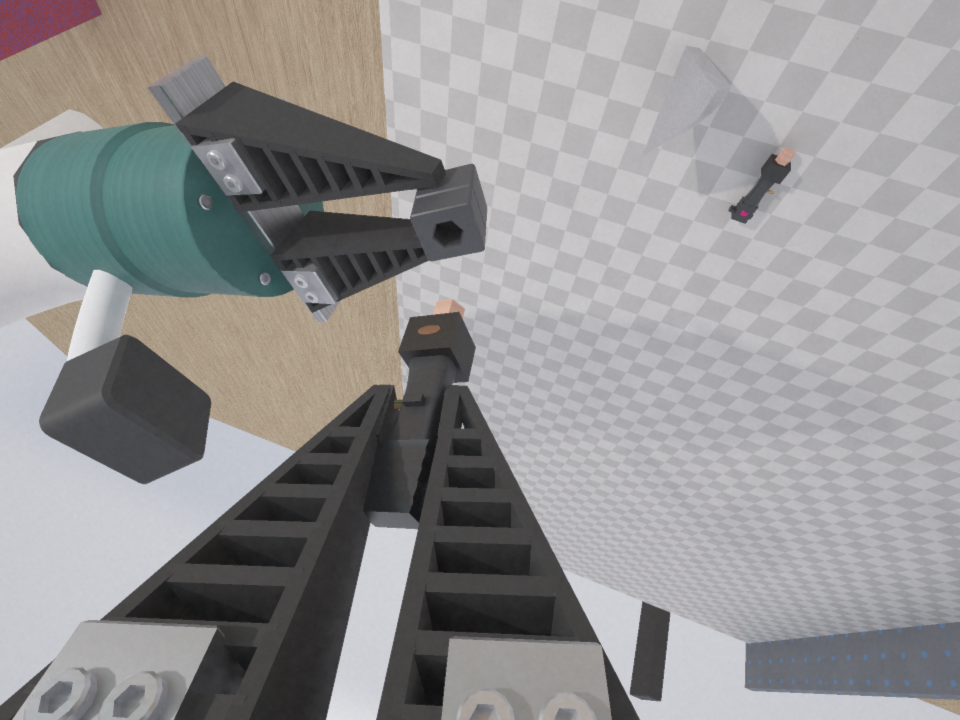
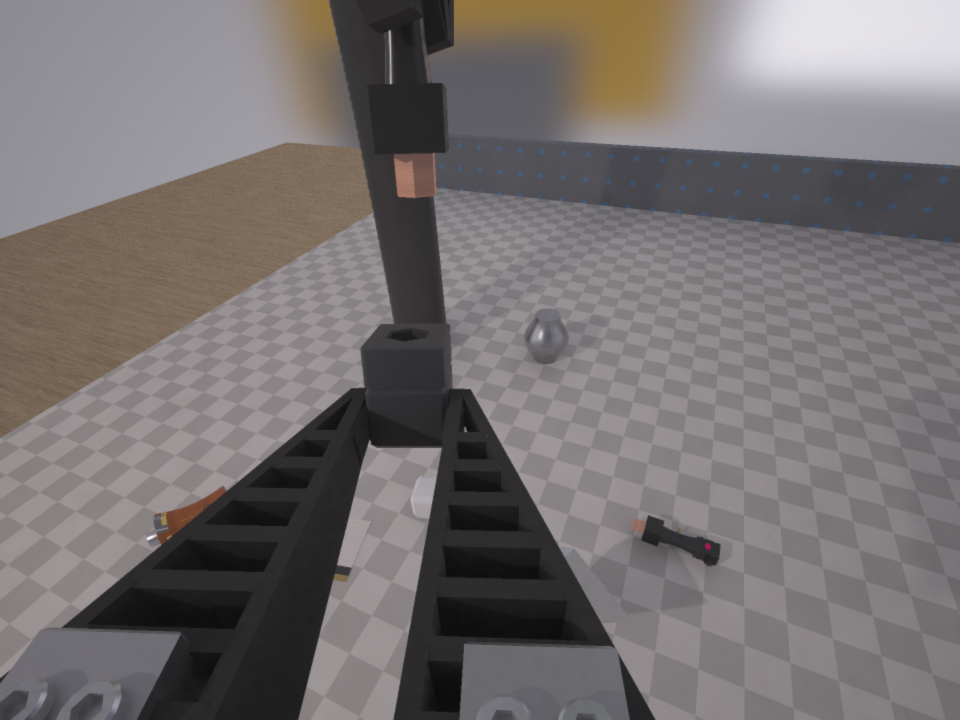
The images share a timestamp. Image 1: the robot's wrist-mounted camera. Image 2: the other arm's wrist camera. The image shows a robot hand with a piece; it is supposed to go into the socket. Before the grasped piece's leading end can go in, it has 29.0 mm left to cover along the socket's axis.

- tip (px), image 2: (417, 195)
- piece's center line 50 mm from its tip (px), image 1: (399, 489)
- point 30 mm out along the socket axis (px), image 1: (437, 304)
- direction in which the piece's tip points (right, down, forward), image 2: [0.02, 0.89, 0.45]
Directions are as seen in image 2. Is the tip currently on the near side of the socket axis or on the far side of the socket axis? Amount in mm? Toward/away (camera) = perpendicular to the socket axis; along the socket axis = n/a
far side, 1.5 mm
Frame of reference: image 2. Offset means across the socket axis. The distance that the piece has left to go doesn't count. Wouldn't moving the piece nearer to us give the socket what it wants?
Yes
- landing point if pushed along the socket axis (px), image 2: (425, 331)
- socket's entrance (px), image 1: (448, 234)
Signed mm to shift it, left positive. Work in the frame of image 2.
3.8 mm
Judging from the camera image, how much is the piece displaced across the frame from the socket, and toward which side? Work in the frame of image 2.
3.8 mm toward the right
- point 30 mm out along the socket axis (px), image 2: (398, 190)
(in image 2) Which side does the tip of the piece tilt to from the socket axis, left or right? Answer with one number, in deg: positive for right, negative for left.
1
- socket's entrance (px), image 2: (408, 334)
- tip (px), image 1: (449, 309)
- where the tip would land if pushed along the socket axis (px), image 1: (458, 242)
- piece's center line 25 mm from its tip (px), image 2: (406, 49)
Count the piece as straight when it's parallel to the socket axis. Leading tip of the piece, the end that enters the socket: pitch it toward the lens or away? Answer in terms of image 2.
Toward the lens
